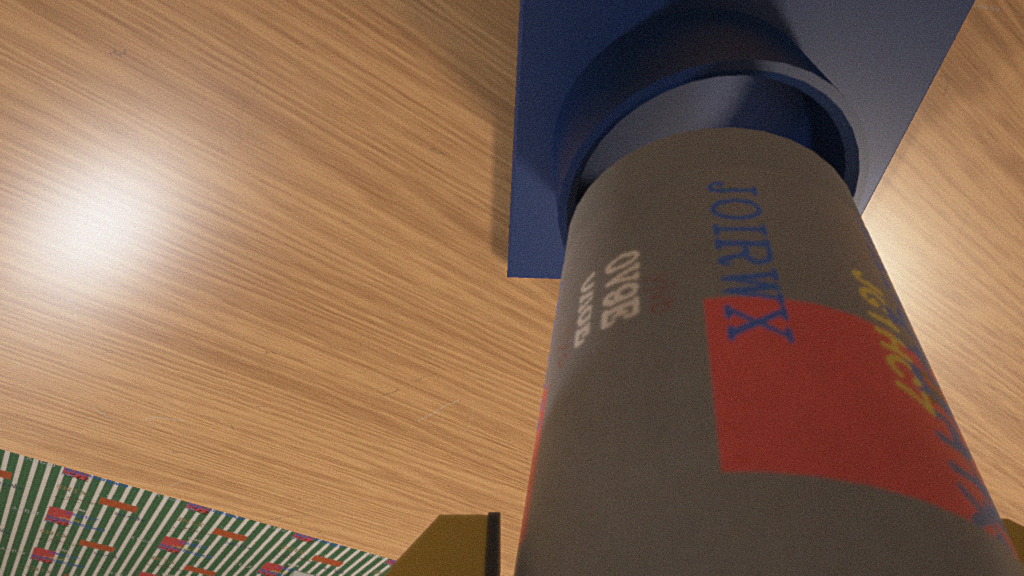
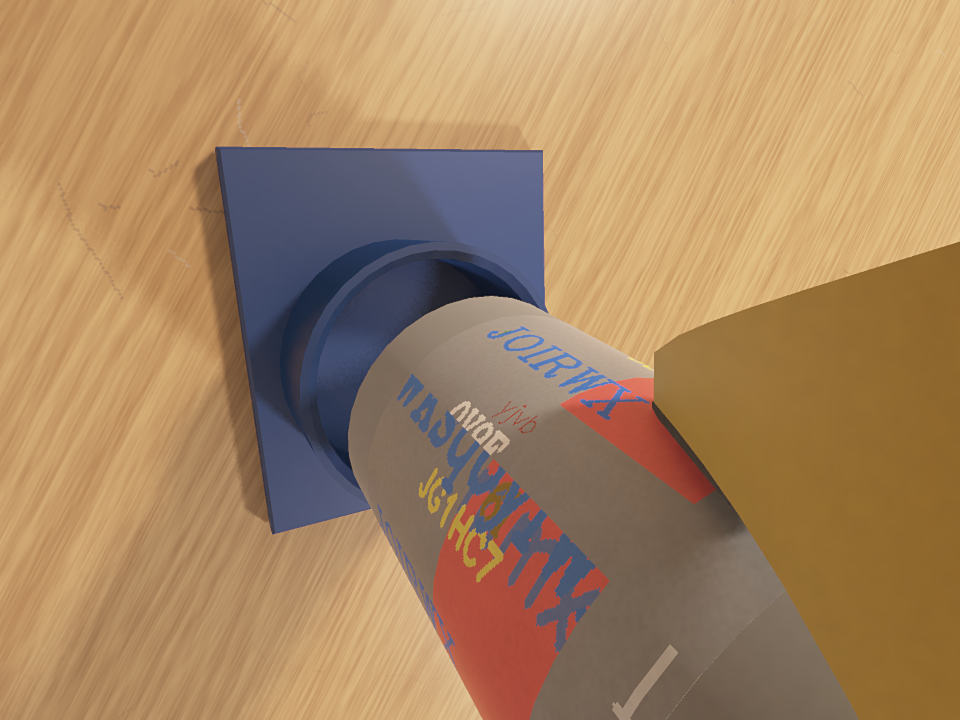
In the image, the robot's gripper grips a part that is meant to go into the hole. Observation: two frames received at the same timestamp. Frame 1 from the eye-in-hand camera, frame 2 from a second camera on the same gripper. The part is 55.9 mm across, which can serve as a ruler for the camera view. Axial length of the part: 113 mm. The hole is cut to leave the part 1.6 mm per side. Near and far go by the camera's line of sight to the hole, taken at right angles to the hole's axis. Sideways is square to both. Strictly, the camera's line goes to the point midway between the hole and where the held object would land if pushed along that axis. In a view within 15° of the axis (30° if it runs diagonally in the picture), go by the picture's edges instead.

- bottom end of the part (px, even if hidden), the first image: (703, 248)
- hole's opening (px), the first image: (708, 208)
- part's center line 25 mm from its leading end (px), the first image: (713, 335)
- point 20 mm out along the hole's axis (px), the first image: (732, 266)
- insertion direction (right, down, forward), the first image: [0.00, -0.67, 0.74]
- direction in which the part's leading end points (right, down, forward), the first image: [0.16, -0.66, 0.73]
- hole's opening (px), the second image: (443, 383)
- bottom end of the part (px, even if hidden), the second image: (470, 416)
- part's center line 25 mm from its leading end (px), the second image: (529, 474)
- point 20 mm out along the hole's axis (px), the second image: (480, 405)
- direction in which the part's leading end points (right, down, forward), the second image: [-0.45, -0.36, 0.82]
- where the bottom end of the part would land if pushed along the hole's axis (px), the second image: (445, 399)
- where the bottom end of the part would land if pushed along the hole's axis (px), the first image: (688, 209)
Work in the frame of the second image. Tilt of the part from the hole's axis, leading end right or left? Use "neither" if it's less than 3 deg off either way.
neither
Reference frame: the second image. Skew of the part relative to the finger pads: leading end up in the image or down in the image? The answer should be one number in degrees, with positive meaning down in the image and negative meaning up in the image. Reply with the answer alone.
-9
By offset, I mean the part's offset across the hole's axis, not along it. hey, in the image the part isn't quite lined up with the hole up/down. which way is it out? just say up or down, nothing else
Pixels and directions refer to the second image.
down
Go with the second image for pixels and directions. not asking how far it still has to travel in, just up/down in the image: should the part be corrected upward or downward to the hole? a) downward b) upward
b
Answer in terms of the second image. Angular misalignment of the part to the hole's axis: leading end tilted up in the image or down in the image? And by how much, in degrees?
up, 9 deg
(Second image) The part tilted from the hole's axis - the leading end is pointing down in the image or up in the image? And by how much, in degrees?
up, 9 deg
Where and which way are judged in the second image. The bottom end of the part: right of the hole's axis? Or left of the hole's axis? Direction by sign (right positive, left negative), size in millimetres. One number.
1
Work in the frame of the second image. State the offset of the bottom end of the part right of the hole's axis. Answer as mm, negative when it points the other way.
1
